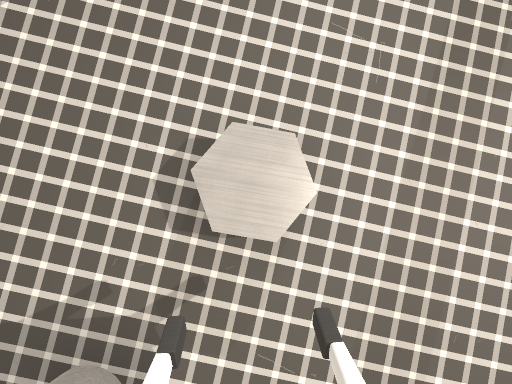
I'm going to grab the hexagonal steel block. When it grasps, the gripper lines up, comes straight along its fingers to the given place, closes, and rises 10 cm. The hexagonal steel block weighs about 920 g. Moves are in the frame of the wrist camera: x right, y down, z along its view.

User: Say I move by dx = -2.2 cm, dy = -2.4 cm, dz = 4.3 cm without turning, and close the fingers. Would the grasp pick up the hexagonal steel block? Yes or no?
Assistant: No
